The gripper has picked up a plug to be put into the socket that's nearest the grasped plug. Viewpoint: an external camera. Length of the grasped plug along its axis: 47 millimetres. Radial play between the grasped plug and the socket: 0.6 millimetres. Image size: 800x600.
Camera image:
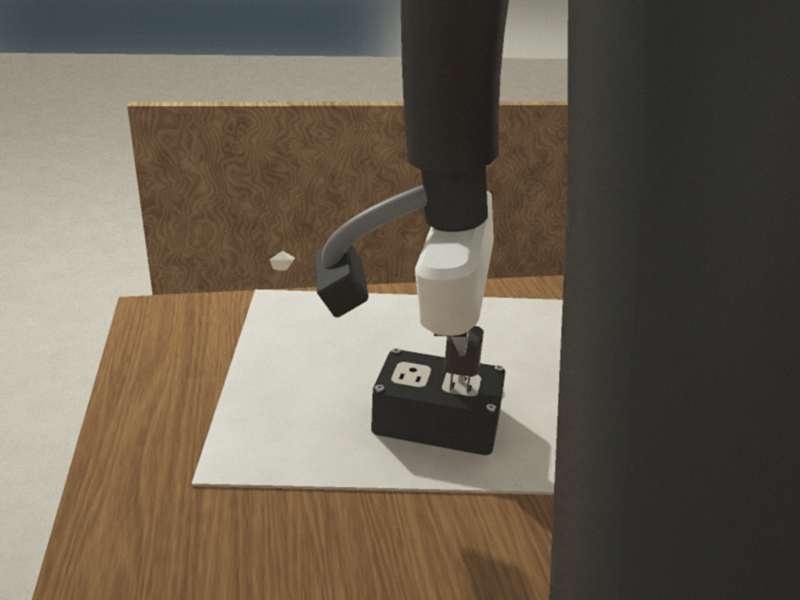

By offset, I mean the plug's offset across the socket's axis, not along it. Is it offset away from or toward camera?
Toward
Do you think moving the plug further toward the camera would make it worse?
Yes
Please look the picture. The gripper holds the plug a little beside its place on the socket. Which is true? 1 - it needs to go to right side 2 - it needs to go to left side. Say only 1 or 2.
1
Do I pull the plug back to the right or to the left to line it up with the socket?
right
